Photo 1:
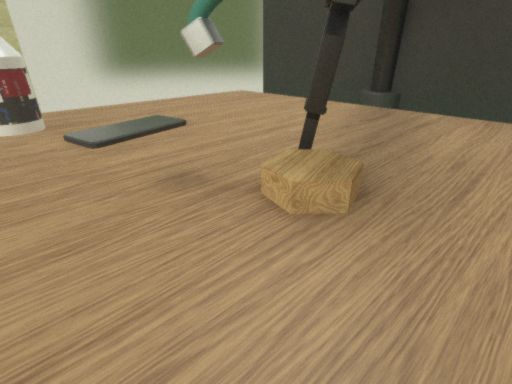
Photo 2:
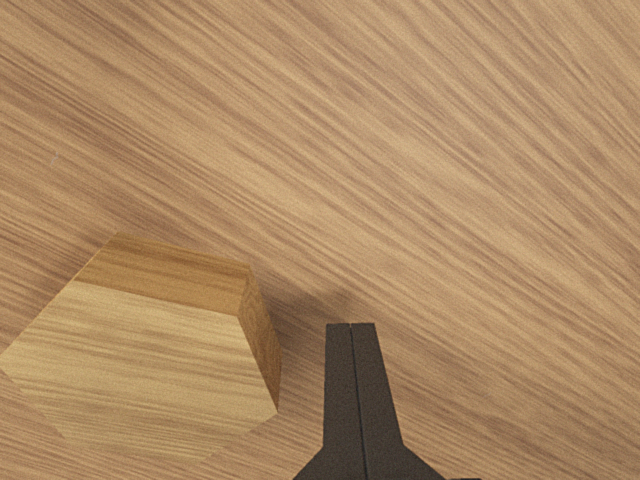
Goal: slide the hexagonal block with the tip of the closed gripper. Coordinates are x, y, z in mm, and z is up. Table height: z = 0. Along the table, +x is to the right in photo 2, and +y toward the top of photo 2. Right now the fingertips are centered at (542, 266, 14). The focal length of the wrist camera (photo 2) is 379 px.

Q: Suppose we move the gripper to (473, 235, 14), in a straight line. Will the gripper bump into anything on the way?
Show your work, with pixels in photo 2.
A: Path of the gripper's tip: (349, 335) to (146, 406)
Height above the table: 14 mm to 14 mm
After 18 mm, a finger hits the hexagonal block at (271, 399).
Answer: Yes

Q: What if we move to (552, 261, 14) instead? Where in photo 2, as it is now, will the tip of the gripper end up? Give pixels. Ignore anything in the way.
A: (382, 347)

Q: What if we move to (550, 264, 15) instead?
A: (375, 343)

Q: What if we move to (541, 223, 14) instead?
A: (341, 424)
